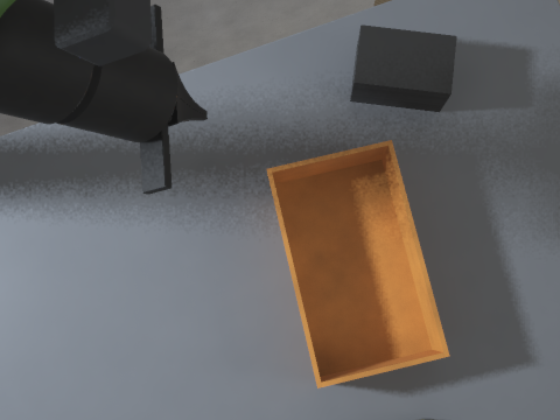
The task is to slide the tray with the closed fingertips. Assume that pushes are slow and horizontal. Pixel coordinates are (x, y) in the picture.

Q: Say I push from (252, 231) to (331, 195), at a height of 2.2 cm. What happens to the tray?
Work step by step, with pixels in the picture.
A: In the picture, it goes mostly right.
The center of mass is at (352, 263).
The push's line passes above the center of mass.
Pushing right, above the center of mass, turns it clockwise.
Answer: It slides, and turns clockwise by about 25° (seen from above).
